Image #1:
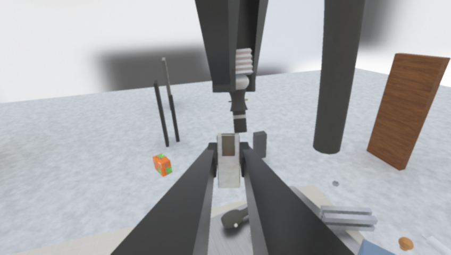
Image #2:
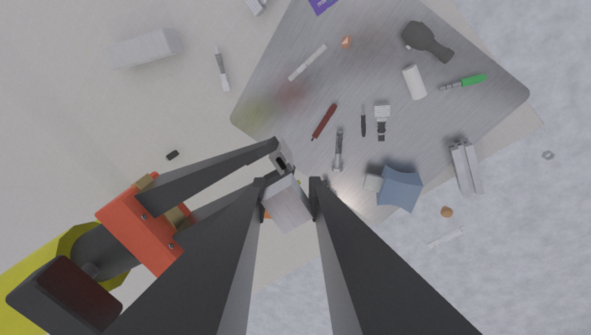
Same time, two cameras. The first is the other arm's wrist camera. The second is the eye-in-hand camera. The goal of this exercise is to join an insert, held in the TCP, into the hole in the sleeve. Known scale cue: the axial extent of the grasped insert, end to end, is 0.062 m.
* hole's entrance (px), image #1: (228,134)
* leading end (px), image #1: (240,132)
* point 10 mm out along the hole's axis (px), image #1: (227,121)
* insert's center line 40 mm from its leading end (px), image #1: (236,82)
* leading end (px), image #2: (289,174)
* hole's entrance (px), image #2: (281,163)
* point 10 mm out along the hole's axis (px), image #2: (281,168)
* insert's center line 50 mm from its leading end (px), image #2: (287,201)
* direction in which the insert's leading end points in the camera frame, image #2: [0.00, -0.28, 0.96]
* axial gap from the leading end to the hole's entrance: 1.1 mm
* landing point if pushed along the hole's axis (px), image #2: (289,173)
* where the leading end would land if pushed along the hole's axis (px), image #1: (240,133)
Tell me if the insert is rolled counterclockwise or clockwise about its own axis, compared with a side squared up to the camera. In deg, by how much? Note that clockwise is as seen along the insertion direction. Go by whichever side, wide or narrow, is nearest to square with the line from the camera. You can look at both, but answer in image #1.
Unclear from this view: probably between 15 degrees clockwise and 22 degrees counterclockwise. A closer look or another angle would help.
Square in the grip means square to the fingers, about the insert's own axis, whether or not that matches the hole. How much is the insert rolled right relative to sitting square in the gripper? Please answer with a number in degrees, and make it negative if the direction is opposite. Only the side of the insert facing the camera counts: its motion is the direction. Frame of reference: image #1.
+32
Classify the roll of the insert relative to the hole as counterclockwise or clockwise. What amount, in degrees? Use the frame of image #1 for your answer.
counterclockwise, 1 degree
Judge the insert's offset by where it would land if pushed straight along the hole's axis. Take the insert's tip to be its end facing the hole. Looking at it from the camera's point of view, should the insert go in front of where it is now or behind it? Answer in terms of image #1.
front
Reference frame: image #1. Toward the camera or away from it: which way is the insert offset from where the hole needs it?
Away
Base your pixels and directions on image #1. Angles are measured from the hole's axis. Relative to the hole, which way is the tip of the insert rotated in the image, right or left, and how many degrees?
Right, 4 degrees
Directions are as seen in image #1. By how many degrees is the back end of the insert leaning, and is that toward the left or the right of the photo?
4°, toward the left.
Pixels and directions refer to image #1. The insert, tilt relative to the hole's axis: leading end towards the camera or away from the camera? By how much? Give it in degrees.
0 degrees
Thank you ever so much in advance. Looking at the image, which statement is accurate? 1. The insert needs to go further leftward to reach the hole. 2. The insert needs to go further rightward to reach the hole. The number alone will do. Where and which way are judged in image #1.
1
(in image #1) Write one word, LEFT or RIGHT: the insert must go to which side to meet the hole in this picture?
LEFT
